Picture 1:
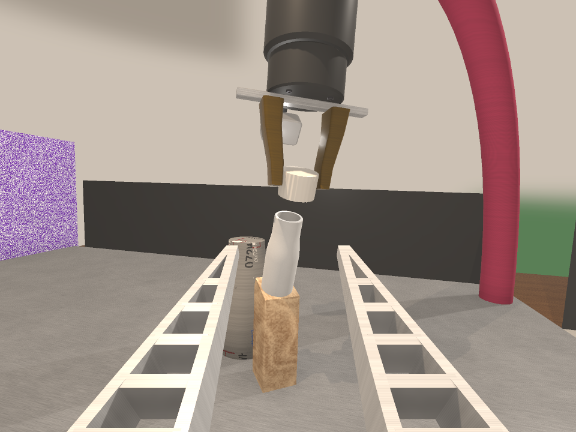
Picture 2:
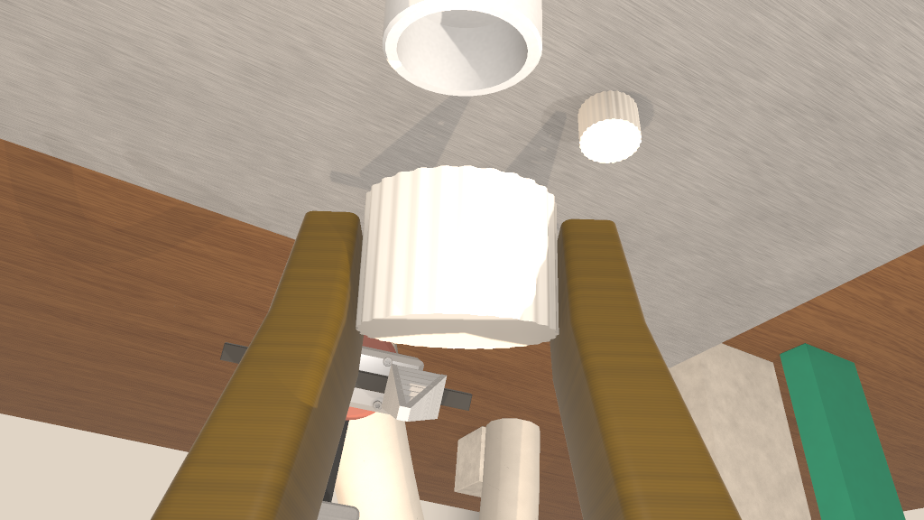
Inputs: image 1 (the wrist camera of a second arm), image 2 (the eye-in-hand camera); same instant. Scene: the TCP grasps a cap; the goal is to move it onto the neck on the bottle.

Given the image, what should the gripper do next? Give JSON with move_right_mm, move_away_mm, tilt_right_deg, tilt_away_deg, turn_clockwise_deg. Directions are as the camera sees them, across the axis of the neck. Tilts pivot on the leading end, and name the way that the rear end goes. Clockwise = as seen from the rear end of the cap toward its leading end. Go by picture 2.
{"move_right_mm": -0.6, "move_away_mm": -8.6, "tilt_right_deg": 0, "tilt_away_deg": 0, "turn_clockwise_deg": 0}
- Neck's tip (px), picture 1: (288,216)
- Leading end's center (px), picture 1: (295,195)
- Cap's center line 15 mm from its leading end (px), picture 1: (298,178)
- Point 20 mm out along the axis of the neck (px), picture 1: (292,196)
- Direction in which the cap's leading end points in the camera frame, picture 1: [-0.15, 0.91, 0.39]
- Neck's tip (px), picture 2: (462,54)
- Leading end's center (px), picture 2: (460,206)
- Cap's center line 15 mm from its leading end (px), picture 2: (458,293)
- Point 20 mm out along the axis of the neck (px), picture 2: (458,163)
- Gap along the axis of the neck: 23.8 mm
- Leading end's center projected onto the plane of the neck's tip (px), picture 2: (464,83)
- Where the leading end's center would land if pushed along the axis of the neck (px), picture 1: (291,220)
